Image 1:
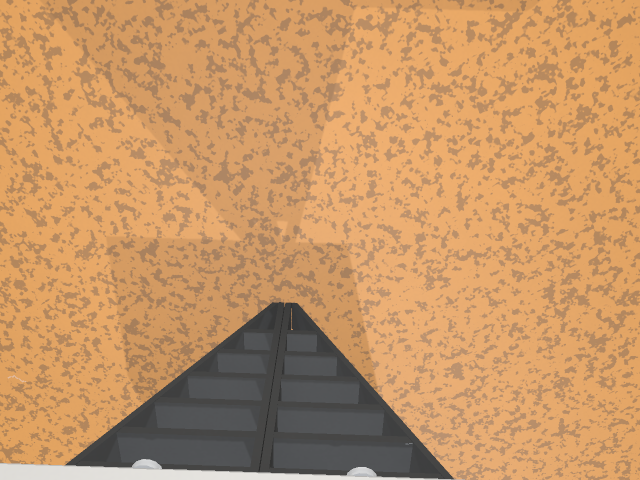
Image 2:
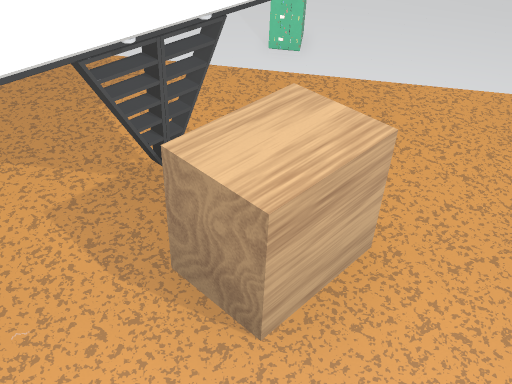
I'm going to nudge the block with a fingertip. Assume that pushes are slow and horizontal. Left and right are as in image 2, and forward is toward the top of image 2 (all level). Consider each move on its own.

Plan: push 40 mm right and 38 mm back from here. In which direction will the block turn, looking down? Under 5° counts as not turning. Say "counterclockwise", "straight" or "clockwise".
straight

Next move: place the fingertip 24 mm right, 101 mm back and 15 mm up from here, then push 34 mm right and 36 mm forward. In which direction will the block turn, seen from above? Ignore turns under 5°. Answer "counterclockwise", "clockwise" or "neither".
counterclockwise

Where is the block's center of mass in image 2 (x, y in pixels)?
(278, 202)

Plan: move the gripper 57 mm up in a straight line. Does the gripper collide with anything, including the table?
No

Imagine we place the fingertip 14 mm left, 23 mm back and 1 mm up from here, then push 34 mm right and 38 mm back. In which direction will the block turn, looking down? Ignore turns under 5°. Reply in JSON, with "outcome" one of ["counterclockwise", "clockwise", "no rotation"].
{"outcome": "counterclockwise"}

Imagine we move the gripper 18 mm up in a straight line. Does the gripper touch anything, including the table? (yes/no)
no

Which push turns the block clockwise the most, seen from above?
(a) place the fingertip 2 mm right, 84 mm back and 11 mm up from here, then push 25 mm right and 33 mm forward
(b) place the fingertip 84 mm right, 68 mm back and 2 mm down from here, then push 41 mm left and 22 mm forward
(a)

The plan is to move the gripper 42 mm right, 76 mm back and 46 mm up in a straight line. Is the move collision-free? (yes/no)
no
